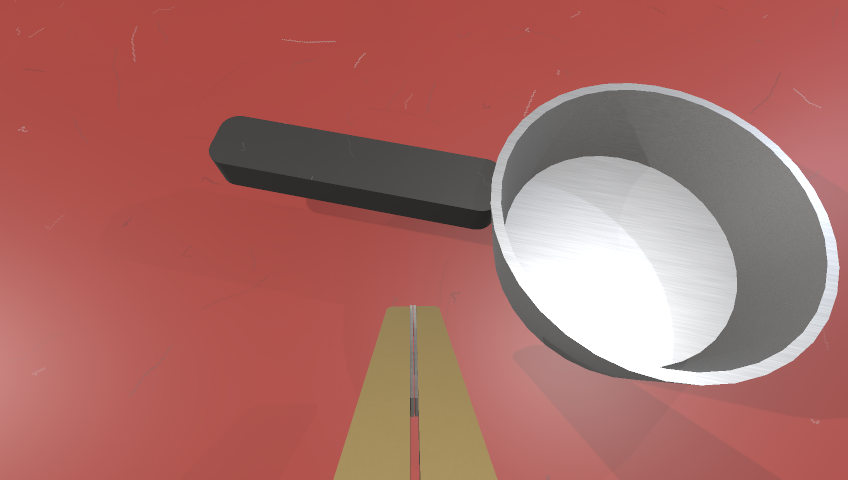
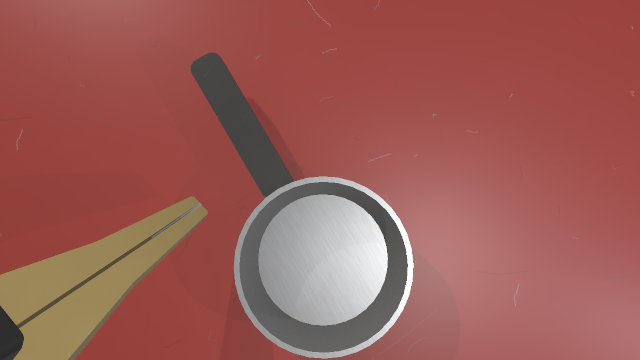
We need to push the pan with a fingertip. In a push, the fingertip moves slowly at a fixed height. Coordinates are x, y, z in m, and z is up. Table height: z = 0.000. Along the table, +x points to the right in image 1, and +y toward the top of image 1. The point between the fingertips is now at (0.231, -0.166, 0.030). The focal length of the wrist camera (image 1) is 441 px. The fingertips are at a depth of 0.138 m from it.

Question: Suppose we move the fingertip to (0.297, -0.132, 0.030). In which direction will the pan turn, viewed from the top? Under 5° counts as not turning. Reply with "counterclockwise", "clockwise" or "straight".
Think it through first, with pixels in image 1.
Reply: The push goes from (413, 313) to (601, 220).
In image 1, it goes mostly right.
The center of mass is at (603, 234). Projected to the push's height, it's at (621, 213).
The push's line passes through the center of mass.
Pushing right, through the center of mass, slides it with almost no turn.
Answer: straight

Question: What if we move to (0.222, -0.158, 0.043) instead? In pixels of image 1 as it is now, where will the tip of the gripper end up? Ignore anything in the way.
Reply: (381, 275)

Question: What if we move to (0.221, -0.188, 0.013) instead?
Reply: (381, 394)

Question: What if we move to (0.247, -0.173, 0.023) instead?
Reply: (460, 340)
